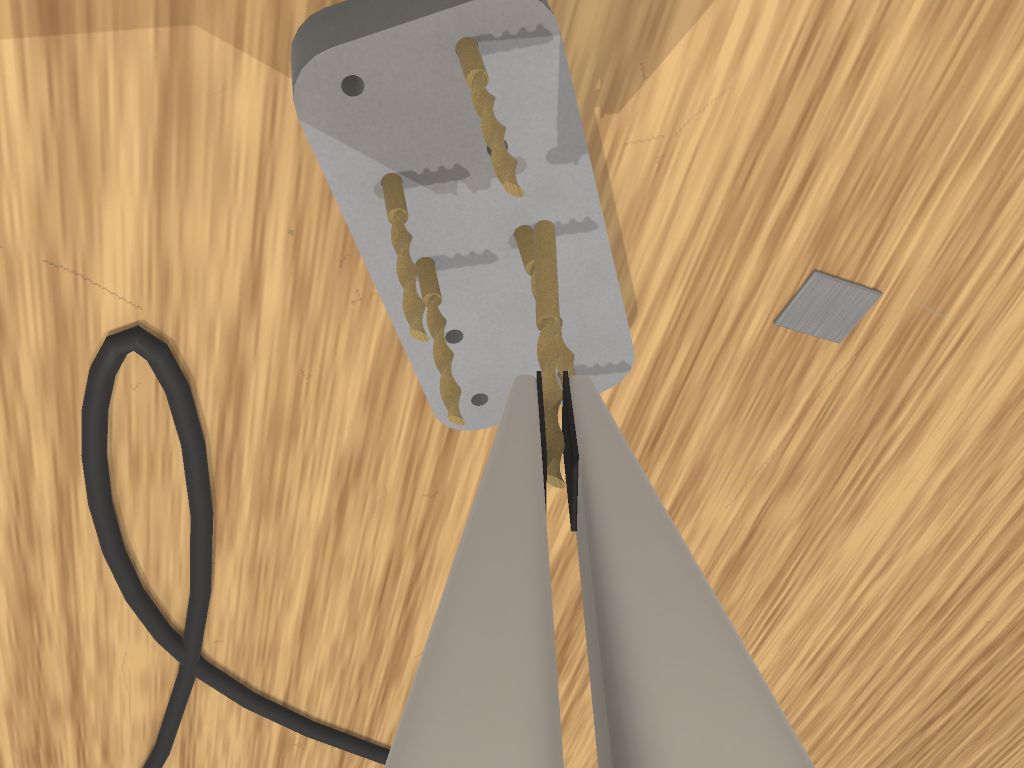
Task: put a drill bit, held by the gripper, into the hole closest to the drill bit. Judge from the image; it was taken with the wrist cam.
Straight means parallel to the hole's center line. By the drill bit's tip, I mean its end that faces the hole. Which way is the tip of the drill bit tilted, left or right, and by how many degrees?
Right, 10 degrees
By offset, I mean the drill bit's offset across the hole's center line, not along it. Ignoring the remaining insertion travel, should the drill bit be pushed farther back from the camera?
No.
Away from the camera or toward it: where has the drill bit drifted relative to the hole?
Away from it
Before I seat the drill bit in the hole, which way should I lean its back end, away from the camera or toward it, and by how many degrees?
Away from the camera, by 4 degrees.
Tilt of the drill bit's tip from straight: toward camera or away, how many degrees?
Away, 4°
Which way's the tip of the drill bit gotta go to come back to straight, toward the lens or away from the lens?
Toward
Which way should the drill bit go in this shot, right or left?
It should go left.
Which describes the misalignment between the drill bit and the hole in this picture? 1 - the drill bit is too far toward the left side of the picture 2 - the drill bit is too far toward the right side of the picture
2
